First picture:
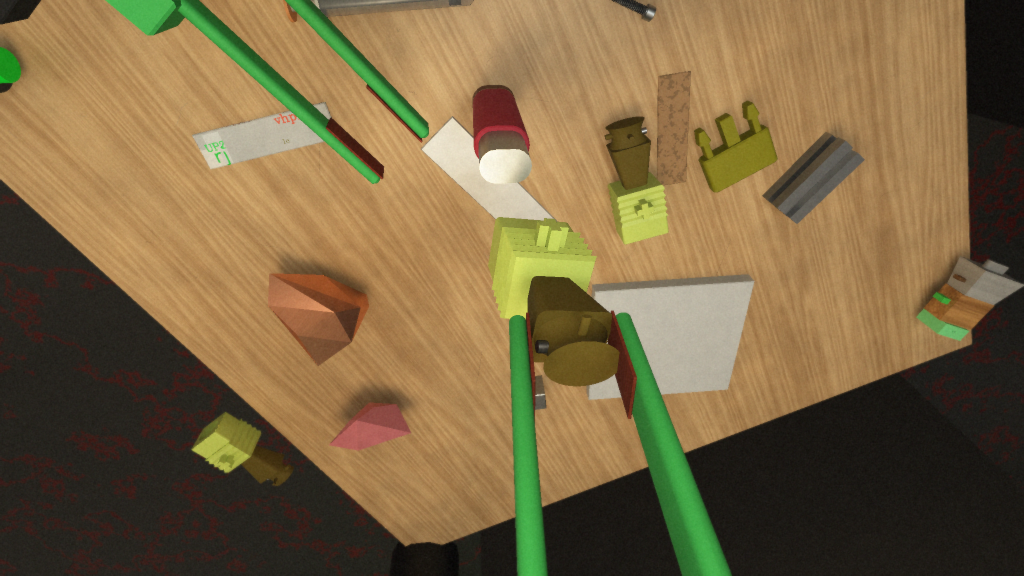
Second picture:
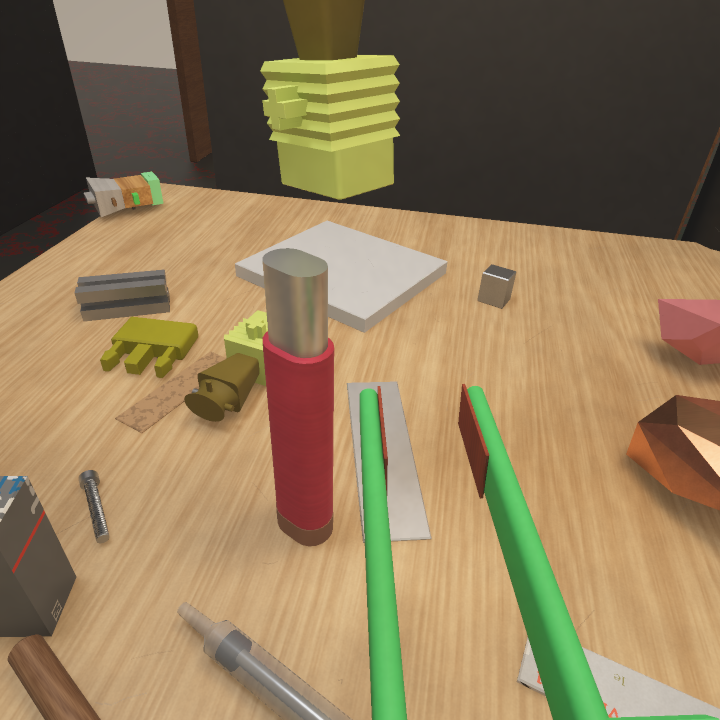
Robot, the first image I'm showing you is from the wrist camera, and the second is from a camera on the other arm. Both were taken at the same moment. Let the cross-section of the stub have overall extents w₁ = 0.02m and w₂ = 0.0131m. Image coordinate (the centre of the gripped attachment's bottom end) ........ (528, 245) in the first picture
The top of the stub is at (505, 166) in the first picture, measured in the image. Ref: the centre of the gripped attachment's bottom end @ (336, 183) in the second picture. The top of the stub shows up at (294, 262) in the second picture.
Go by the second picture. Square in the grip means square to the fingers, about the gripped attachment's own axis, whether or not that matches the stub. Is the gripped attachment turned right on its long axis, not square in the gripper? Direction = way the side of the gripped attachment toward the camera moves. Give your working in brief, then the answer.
Across its leading end, its midline runs from (308, 191) to (363, 176)
Square in the fingers, that would run from (312, 192) to (359, 175)
So it's rolled about 10° left
Answer: no

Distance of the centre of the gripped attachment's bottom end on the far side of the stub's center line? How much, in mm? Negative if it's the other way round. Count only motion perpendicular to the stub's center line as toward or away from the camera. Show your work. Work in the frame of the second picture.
The second picture: leading end at (336, 183), stub at (294, 262)
The first picture: leading end at (528, 245), stub at (505, 166)
Let g be the gap along the axis, d the offset away from the second picture's camera, and s the offset to the right in the second picture
s ≈ 12.4 mm
In the second picture it looks 23.1 mm out along the axis: 0.89 g + 0.45 d - 0.02 s = 23.1
In the first picture it looks 30.6 mm out along the axis: 0.32 g + 0.8 d + 0.51 s = 30.6
Solving: g = 13.7 mm, d = 24.9 mm
Answer: +24.9

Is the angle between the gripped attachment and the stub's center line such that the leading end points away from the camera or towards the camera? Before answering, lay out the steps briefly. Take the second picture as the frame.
If it were straight, the gripped attachment would be seen about 71° from end-on
It's seen about 76° from end-on
Its rear end leans 76 - 71 = 5° away from the camera, so its leading end points towards the camera
Answer: towards

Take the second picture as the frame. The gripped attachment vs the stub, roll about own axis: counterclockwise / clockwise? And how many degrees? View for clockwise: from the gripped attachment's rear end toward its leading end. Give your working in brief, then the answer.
Across its leading end, its midline runs from (308, 191) to (363, 176)
Matched to the stub, that would run from (312, 192) to (359, 175)
So it's rolled about 10° clockwise
Answer: clockwise, 10°
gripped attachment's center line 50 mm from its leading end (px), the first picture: (562, 319)
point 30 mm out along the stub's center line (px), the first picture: (511, 195)
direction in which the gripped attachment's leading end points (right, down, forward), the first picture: [-0.18, -0.52, 0.83]
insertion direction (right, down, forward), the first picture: [-0.07, -0.52, 0.85]
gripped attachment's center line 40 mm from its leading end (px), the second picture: (325, 29)
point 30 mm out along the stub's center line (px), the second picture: (290, 151)
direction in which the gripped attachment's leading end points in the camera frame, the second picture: [0.05, 0.84, 0.53]
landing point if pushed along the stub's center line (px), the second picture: (336, 226)
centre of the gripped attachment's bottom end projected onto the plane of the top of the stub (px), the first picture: (524, 230)

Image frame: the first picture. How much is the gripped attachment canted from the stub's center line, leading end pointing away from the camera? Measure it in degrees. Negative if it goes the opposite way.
-2

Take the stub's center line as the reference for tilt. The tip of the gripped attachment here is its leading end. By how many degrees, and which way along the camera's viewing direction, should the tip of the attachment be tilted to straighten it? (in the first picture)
2° away from the camera
